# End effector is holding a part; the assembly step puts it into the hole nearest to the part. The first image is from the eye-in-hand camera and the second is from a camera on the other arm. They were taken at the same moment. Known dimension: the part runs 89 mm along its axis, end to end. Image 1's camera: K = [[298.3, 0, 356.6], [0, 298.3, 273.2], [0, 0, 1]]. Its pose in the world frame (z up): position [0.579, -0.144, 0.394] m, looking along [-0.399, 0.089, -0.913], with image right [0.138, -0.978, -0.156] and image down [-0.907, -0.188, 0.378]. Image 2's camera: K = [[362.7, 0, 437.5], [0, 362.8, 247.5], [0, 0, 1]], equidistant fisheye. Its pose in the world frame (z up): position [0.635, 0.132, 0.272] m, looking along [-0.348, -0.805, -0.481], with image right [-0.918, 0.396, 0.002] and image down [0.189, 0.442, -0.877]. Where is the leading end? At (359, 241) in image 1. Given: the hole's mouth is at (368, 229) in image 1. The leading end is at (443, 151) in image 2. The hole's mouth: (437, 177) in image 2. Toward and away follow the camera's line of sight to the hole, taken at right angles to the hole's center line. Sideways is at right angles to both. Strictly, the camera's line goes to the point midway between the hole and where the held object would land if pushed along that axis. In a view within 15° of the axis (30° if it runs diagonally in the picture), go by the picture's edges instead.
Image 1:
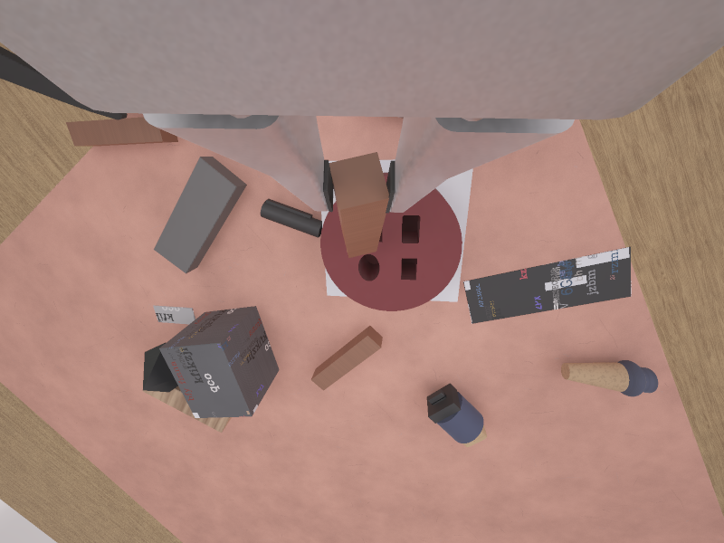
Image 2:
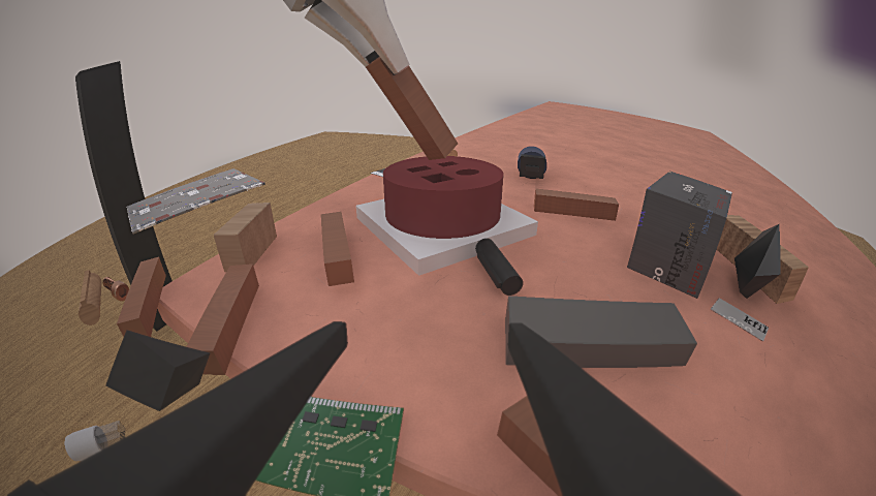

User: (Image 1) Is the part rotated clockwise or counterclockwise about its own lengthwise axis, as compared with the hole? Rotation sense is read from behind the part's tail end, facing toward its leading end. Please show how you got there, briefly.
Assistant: Across its leading end, its midline runs from (345, 244) to (372, 238)
Matched to the hole, that would run from (345, 241) to (373, 241)
So it's rolled about 15° counterclockwise
=> counterclockwise
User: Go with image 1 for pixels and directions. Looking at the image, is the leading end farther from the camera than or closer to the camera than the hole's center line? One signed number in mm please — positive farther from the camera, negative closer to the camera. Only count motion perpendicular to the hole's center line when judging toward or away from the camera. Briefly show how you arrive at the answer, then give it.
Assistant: Image 1: leading end at (359, 241), hole at (368, 229)
Image 2: leading end at (443, 151), hole at (437, 177)
Let g be the gap along the axis, d the offset away from image 1's camera, and s the offset to the right in image 1
s ≈ -1.8 mm
In image 1 it looks 10.0 mm out along the axis: 0.27 g + 0.96 d + 0.02 s = 10.0
In image 2 it looks 20.5 mm out along the axis: 0.95 g + 0.03 d + 0.3 s = 20.5
Solving: g = 22.0 mm, d = 4.3 mm
=> 4.3
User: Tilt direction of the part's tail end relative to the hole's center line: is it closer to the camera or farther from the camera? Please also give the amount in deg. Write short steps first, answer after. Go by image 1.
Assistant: Leading end at (359, 241)
50 mm back along its center line: (359, 215)
If it were straight, that would be at (344, 268)
The difference has a component of 48.4 px closer to the camera
At about 1.87 px/mm, that's 48.4 / 1.87 = 25.9 mm
Its tail end leans asin(25.9 / 50) = 31° that way, so its leading end points farther from the camera
=> closer, 31 degrees
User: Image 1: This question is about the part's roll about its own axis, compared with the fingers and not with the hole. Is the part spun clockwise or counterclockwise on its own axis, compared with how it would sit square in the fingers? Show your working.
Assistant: Across its leading end, its midline runs from (345, 244) to (372, 238)
Square in the fingers, that would run from (345, 241) to (373, 241)
So it's rolled about 15° counterclockwise
=> counterclockwise
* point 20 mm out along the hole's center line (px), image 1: (364, 236)
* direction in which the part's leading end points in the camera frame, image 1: [0.01, 0.15, 0.99]
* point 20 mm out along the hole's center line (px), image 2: (437, 153)
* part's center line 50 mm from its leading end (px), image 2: (409, 99)
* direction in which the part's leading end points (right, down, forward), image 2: [0.50, 0.67, 0.55]
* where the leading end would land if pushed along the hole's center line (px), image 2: (443, 178)
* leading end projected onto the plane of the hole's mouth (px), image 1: (363, 233)
